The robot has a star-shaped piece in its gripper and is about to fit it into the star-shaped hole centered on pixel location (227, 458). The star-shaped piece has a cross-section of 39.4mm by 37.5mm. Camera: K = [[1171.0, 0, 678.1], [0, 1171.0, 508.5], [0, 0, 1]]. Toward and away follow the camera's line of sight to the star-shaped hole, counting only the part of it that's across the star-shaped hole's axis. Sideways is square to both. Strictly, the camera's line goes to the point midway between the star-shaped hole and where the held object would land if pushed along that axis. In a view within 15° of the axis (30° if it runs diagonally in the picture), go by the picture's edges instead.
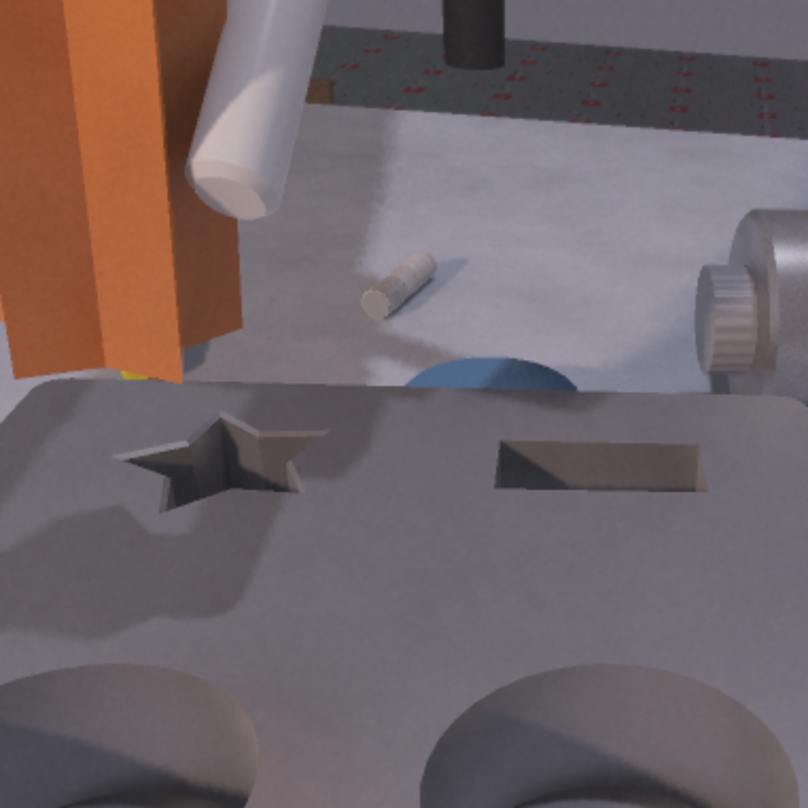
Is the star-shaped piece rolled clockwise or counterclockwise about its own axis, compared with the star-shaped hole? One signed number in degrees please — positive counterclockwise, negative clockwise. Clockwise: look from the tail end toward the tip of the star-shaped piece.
-9
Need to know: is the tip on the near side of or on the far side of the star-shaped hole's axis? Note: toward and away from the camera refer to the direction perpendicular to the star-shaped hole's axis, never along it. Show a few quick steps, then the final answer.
Tip at (116, 338), star-shaped hole at (227, 458)
Gap along the axis ≈ 43.8 mm
Pushed straight in, it lands at (159, 552)
Its miss has a component of 83.1 px to the near side
Scale that way ≈ 2.47 px/mm
Offset = 83.1 / 2.47 = 33.6 mm
Answer: near side
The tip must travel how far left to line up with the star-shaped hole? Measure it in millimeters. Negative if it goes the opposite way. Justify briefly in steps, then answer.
Tip at (116, 338), star-shaped hole at (227, 458)
Gap along the axis ≈ 43.8 mm
Pushed straight in, it lands at (159, 552)
Its miss has a component of 82.4 px left
Scale that way ≈ 5.32 px/mm
Offset = 82.4 / 5.32 = 15.5 mm
Answer: -15.5
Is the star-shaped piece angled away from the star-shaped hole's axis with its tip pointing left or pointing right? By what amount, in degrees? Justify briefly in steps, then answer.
Tip at (116, 338)
50 mm back along its center line: (82, 27)
If it were straight, that would be at (54, 24)
The difference has a component of 28.5 px right
At about 7.48 px/mm, that's 28.5 / 7.48 = 3.8 mm
Its tail end leans asin(3.8 / 50) = 4° that way, so its tip points left
Answer: 4 degrees left
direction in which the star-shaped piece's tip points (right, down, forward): [-0.14, 0.85, 0.51]
